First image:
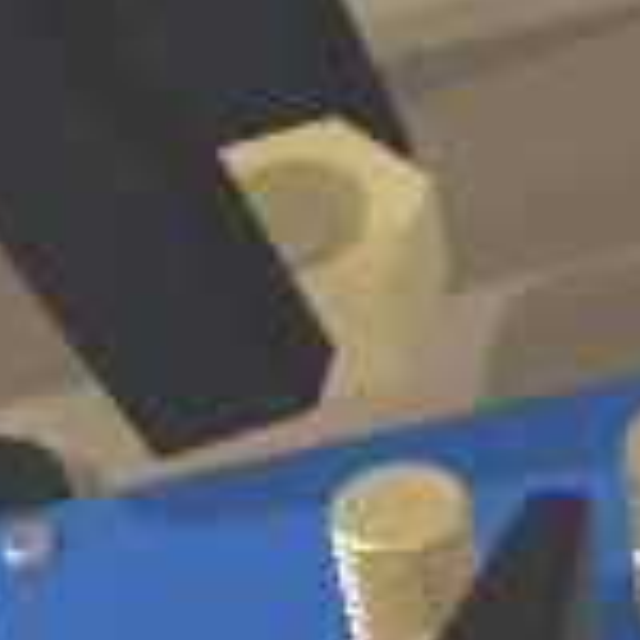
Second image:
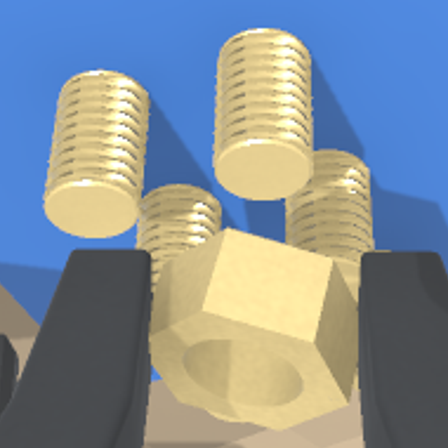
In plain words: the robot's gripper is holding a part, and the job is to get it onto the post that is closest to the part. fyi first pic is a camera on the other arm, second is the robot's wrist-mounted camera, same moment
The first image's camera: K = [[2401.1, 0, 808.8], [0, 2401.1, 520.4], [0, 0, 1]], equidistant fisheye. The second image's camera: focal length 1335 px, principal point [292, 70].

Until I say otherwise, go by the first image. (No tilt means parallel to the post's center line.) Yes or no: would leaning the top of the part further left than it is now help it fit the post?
no

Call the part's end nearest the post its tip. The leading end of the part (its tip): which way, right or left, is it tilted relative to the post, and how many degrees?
Right, 3°

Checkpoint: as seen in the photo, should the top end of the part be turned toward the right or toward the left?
right

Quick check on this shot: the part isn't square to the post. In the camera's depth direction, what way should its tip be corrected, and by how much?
Toward the camera, 12°

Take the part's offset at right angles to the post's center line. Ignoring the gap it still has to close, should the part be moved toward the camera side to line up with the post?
Yes

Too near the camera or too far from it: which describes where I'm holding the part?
Too far from it.

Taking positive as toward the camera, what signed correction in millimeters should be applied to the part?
+1.3 mm

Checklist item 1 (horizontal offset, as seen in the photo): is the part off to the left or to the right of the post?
Left

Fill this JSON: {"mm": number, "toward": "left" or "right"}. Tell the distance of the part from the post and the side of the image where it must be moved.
{"mm": 3.2, "toward": "right"}
